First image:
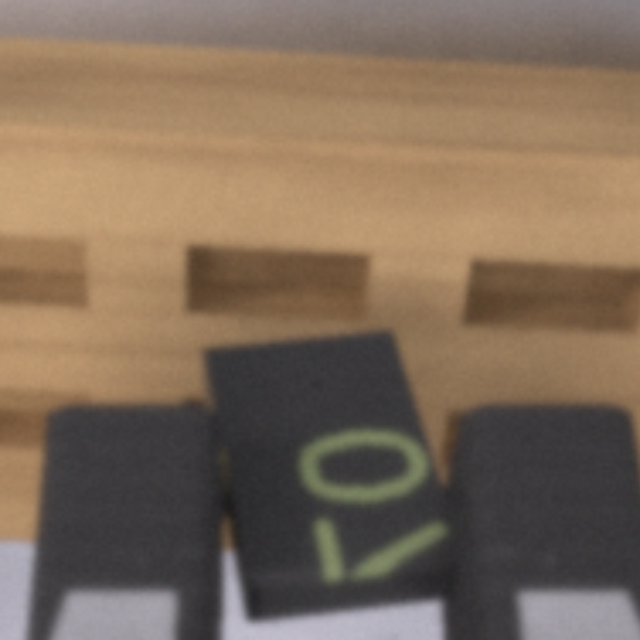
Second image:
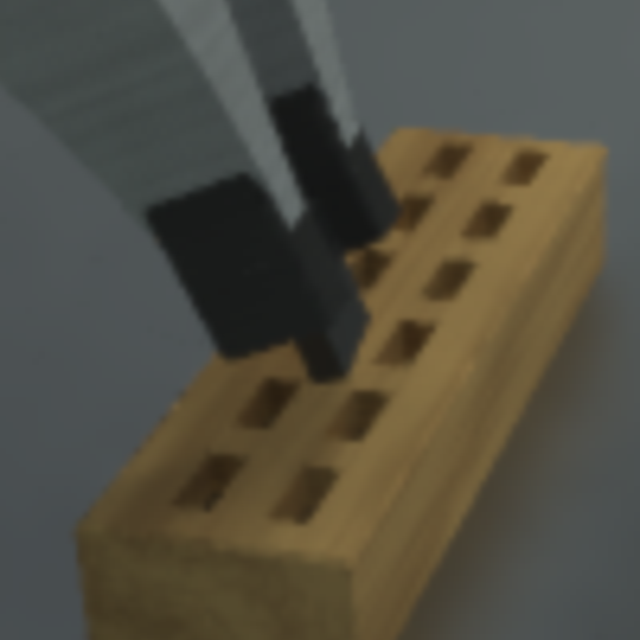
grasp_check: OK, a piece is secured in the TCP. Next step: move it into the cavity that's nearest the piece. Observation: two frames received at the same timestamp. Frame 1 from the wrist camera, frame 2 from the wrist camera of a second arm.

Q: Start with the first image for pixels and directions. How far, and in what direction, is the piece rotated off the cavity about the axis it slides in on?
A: 3.0 degrees counterclockwise
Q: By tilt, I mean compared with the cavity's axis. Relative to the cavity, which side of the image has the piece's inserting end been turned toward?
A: Left
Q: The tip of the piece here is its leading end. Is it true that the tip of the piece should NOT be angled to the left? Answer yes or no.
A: yes
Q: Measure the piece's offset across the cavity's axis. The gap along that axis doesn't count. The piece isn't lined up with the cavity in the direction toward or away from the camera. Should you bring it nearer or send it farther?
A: Nearer
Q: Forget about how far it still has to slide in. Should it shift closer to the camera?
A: Yes
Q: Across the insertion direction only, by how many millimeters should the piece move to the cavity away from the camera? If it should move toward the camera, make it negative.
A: -1 mm
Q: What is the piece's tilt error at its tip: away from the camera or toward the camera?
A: The tip is off by 16.1° toward the camera.
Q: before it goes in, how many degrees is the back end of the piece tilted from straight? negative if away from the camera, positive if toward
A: -16.1°
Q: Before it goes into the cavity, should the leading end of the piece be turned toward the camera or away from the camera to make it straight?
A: away
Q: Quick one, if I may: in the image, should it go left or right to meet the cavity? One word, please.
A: left
